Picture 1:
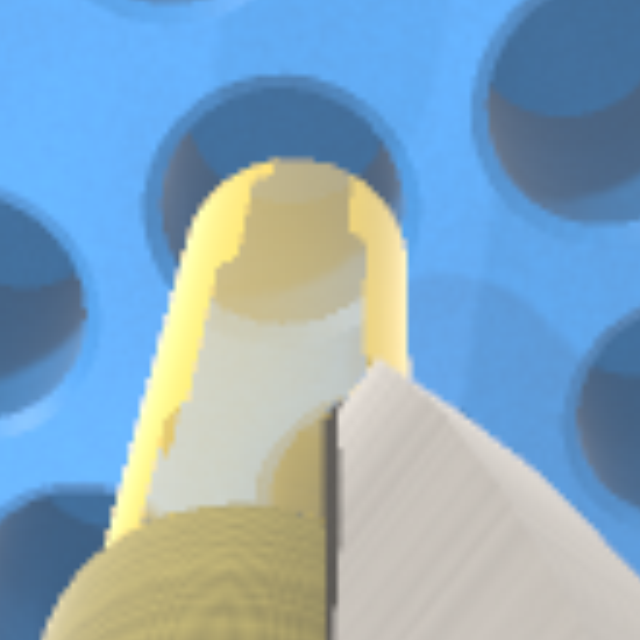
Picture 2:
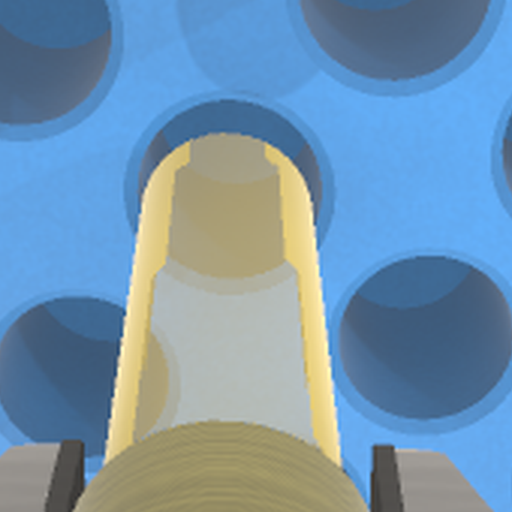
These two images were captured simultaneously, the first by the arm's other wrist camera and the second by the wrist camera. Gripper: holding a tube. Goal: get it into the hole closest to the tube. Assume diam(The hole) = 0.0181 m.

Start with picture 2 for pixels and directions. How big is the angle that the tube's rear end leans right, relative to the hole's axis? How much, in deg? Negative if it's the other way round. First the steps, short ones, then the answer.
Tip at [227, 213]
50 mm back along its center line: [223, 465]
If it were straight, that would be at [209, 450]
The difference has a component of 15.0 px right
At about 15.12 px/mm, that's 15.0 / 15.12 = 1.0 mm
Its rear end leans asin(1.0 / 50) = 1° that way, so its tip points left
Final answer: 1

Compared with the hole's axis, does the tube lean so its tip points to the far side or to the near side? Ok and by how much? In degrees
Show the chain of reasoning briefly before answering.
If it were straight, the tube would be seen about 18° from end-on
It's seen about 19° from end-on
Its rear end leans 19 - 18 = 1° to the far side, so its tip points to the near side
Final answer: near side, 1°

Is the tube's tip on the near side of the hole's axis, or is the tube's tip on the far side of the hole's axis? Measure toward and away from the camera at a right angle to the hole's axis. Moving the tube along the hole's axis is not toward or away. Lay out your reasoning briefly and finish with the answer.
Picture 2: tip at [227, 213], hole at [229, 195]
Picture 1: tip at [296, 264], hole at [282, 213]
Let g be the gap along the axis, d the offset away from picture 2's camera, and s the offset to the right in picture 2
s ≈ -0.1 mm
In picture 2 it looks 1.6 mm out along the axis: 0.3 g + 0.95 d = 1.6
In picture 1 it looks 3.4 mm out along the axis: 0.29 g - 0.55 d + 0.78 s = 3.4
Solving: g = 9.5 mm, d = -1.3 mm
Final answer: near side
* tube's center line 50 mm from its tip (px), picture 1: [257, 573]
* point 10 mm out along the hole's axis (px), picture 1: [279, 255]
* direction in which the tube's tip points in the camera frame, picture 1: [0.02, -0.46, 0.89]
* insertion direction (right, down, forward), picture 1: [-0.01, -0.46, 0.89]
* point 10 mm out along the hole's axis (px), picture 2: [227, 228]
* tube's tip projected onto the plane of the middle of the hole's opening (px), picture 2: [229, 181]
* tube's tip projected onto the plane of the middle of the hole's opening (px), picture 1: [297, 223]

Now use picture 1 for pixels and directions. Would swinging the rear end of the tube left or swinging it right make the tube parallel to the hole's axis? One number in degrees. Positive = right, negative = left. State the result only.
2
